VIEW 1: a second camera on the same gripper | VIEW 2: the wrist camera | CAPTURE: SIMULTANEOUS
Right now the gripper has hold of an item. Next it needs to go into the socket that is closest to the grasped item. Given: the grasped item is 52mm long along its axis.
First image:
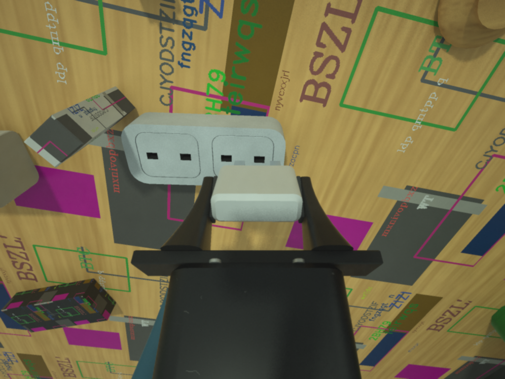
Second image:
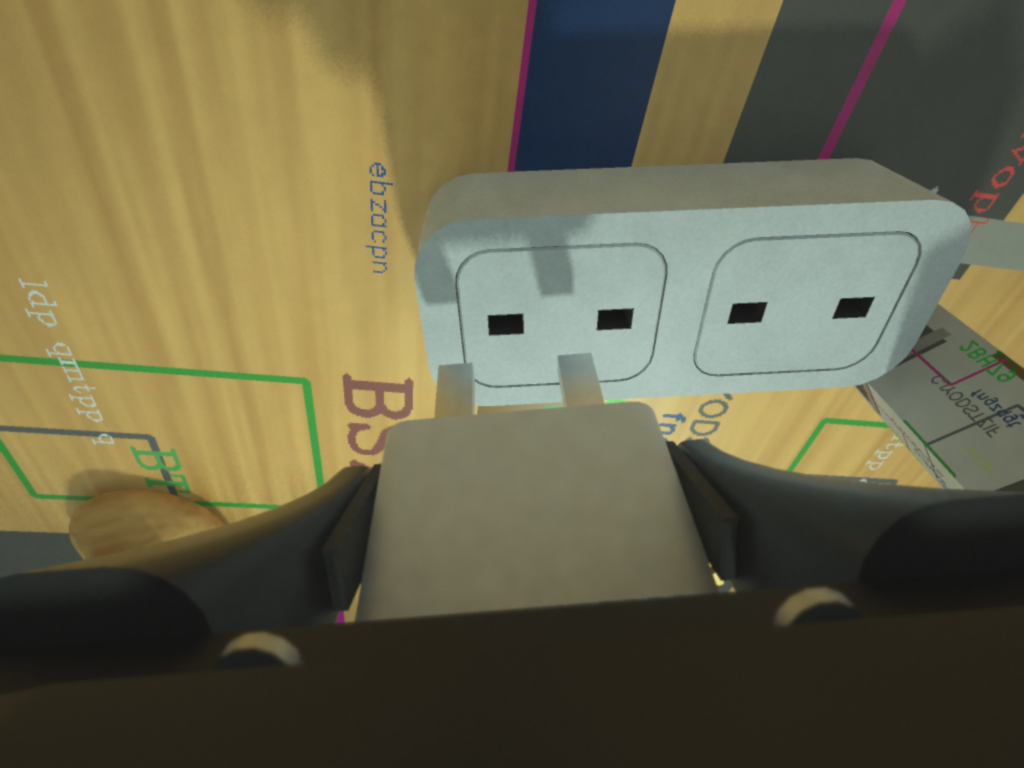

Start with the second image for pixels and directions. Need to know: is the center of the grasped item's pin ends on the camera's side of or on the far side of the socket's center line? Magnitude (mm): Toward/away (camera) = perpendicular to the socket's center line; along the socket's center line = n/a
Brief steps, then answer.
The second image: tip at [515, 365], socket at [560, 322]
The first image: tip at [257, 163], socket at [242, 159]
Let g be the gap along the axis, d the offset away from the second image's camera, and s the offset to the right in the second image
s ≈ -9.9 mm
In the second image it looks 6.1 mm out along the axis: 0.54 g + 0.84 d + 0.07 s = 6.1
In the first image it looks 1.6 mm out along the axis: 0.44 g - 0.88 d + 0.19 s = 1.6
Solving: g = 10.5 mm, d = 1.3 mm
Answer: far side, 1.3 mm
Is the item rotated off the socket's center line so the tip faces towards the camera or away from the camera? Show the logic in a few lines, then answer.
If it were straight, the item would be seen about 37° from end-on
It's seen about 40° from end-on
Its tail end leans 40 - 37 = 3° away from the camera, so its tip points towards the camera
Answer: towards
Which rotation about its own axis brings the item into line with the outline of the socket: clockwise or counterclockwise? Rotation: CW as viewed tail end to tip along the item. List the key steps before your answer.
Across its tip, its midline runs from [440, 371] to [590, 359]
Matched to the socket, that would run from [439, 369] to [590, 361]
So it's rolled about 2° counterclockwise
Answer: clockwise
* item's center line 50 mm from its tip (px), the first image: [256, 208]
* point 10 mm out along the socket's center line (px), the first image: [242, 166]
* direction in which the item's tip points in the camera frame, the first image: [0.01, -0.51, 0.86]
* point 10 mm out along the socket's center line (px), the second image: [566, 350]
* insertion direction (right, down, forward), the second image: [-0.06, -0.63, 0.77]
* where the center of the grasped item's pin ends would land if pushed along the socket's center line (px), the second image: [513, 334]
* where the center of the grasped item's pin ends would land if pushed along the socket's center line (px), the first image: [257, 156]
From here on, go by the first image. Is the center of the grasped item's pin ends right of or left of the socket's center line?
right
